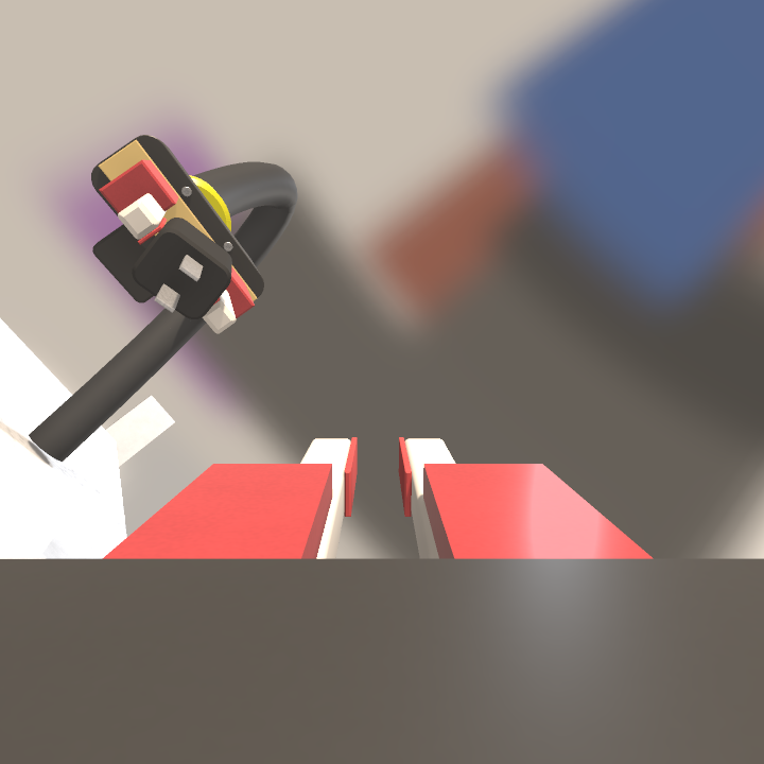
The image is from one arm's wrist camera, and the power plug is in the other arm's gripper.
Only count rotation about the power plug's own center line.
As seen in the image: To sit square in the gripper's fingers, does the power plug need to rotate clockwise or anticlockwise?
clockwise

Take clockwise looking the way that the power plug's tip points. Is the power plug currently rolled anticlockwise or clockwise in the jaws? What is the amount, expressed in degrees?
clockwise, 16°

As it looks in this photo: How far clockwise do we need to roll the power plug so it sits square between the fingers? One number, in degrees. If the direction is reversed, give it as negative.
16

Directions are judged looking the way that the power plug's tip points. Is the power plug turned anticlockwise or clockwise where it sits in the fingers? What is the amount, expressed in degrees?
clockwise, 16°
